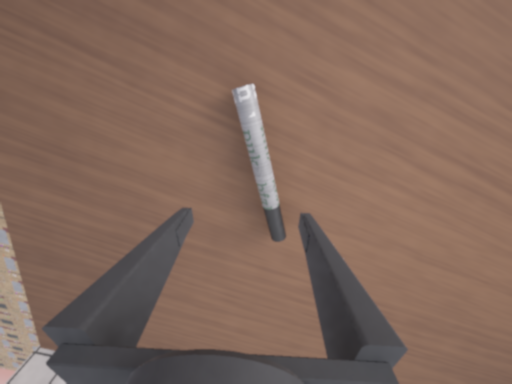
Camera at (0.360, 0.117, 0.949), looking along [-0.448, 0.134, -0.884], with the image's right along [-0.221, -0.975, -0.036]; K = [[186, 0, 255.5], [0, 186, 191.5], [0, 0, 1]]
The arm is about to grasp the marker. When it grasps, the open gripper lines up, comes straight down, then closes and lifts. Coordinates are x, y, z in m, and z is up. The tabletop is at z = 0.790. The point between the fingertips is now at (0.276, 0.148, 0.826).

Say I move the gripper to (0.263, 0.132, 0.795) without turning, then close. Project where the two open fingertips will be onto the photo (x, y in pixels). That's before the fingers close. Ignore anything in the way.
(224, 204) and (312, 208)

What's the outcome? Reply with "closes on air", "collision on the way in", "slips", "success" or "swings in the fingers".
success

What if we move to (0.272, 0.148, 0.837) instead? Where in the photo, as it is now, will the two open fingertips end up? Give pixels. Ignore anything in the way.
(190, 227) and (302, 232)

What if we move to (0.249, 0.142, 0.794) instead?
(219, 217) and (303, 221)
